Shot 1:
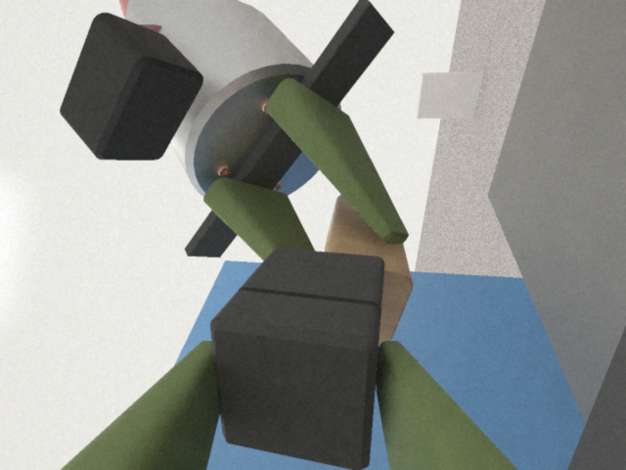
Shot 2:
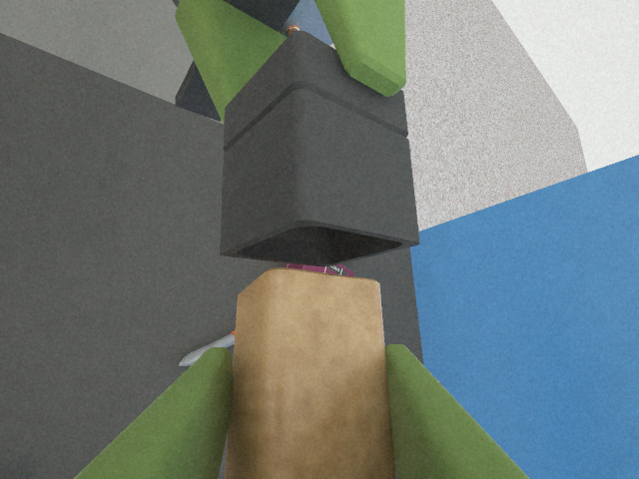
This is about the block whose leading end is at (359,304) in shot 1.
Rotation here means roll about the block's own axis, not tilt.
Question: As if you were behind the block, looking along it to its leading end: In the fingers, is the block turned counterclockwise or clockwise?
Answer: clockwise

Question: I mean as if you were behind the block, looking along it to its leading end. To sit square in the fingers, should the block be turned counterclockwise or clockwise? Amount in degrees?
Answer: counterclockwise, 27 degrees

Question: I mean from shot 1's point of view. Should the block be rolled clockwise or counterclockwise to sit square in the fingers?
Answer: clockwise

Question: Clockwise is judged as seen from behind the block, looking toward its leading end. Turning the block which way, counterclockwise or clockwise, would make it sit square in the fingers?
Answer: counterclockwise
